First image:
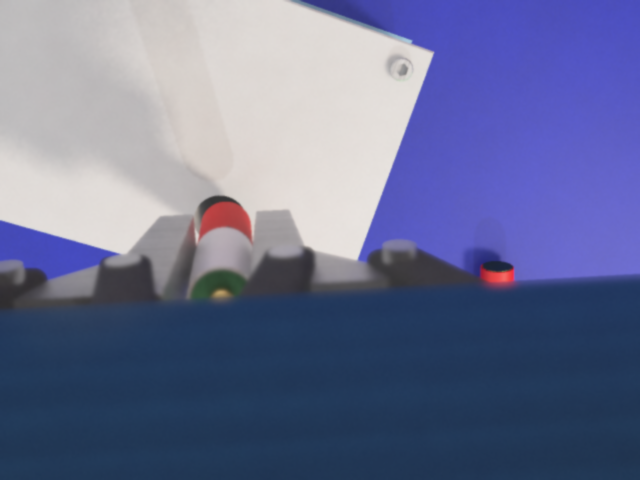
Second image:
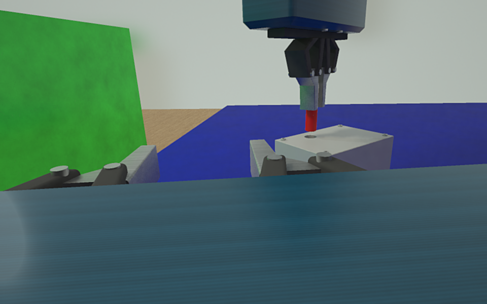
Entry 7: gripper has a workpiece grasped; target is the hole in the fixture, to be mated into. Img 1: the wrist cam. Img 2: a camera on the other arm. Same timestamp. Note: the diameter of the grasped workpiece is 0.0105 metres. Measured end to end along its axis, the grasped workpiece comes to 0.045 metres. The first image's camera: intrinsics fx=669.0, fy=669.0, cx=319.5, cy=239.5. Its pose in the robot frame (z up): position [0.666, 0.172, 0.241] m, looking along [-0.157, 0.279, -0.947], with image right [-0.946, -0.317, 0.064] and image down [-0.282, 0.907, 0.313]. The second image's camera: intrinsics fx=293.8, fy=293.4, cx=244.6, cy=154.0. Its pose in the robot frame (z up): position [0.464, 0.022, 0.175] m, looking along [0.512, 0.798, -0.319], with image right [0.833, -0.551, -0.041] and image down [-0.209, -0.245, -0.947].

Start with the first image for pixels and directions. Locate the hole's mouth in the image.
(220, 221)

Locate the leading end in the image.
(226, 225)

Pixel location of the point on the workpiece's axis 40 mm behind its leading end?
(222, 290)

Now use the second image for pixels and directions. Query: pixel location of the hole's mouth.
(310, 136)

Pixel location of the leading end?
(310, 130)

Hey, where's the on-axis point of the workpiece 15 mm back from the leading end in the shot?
(311, 114)

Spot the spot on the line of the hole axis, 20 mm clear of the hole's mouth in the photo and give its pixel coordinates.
(311, 116)

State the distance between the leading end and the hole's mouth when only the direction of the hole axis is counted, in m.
0.007 m

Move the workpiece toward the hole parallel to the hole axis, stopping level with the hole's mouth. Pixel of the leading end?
(310, 137)

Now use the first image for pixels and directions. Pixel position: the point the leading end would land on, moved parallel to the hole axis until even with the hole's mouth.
(228, 216)

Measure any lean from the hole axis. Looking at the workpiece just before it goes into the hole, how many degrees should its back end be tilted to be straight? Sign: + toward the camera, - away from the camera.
-3°

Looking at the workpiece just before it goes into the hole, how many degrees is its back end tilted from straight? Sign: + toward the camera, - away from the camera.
+3°

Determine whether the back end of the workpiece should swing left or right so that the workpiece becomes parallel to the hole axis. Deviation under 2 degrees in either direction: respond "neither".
left

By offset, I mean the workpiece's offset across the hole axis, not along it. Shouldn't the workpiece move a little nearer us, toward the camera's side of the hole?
No

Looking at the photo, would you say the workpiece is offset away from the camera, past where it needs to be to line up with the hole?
No

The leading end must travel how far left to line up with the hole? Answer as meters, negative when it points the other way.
0.001

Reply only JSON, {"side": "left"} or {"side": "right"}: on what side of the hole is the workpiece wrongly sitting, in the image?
{"side": "right"}
